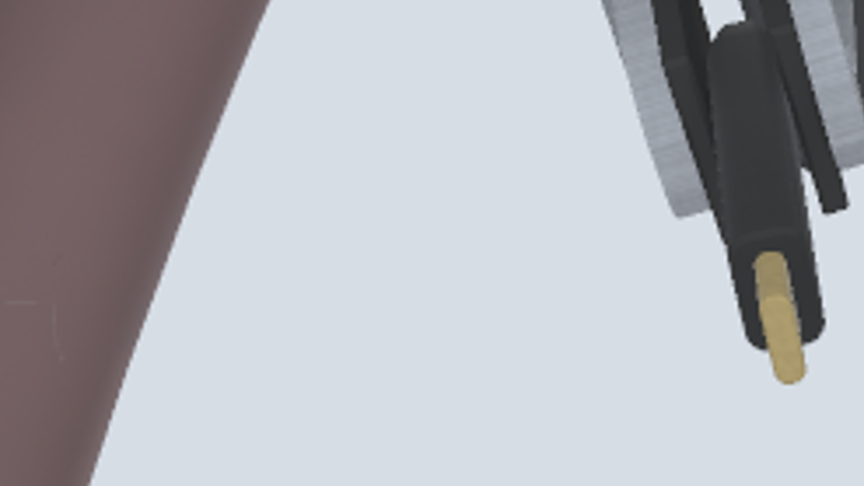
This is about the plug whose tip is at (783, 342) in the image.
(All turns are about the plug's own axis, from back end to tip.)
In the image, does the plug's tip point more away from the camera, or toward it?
Toward
